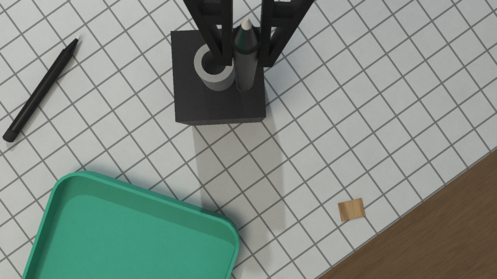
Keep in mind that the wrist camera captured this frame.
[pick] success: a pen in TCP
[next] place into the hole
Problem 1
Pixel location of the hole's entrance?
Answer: (213, 62)

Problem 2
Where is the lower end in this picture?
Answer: (244, 85)

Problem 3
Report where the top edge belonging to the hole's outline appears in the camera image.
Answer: (213, 49)

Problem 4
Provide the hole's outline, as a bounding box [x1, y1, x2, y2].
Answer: [201, 49, 226, 74]

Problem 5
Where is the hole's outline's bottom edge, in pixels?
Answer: (213, 74)

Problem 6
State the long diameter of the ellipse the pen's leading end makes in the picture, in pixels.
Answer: 13 px

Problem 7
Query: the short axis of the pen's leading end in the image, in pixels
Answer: 12 px

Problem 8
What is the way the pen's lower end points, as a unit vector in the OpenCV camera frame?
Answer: [-0.02, 0.00, 1.00]

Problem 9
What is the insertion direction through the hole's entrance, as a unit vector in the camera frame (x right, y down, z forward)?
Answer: [-0.02, 0.00, 1.00]

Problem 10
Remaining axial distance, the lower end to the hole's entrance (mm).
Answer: Can't tell exactly from nearly end-on: probably 0 to 14 mm. A side view would settle it.

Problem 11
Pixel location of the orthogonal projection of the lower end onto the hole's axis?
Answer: (213, 60)

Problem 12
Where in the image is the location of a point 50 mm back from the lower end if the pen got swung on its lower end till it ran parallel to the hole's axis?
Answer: (245, 65)

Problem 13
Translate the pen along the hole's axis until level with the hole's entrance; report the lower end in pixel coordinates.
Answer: (244, 86)

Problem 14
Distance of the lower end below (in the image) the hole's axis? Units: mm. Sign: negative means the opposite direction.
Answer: 12.5

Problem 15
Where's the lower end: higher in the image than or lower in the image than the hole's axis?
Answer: Lower

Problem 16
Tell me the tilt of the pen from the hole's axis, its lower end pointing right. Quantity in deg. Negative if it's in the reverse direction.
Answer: 0

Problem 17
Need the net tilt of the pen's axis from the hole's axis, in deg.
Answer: 0°

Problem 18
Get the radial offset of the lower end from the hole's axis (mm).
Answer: 20.2 mm
